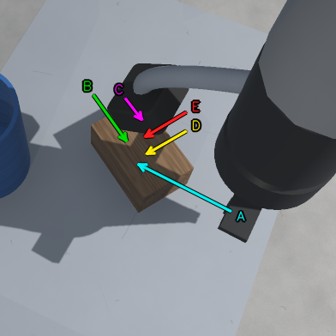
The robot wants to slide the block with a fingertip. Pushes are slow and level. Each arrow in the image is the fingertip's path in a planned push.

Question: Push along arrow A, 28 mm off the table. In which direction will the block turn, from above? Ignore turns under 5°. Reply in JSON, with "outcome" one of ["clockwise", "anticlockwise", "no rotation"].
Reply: {"outcome": "clockwise"}
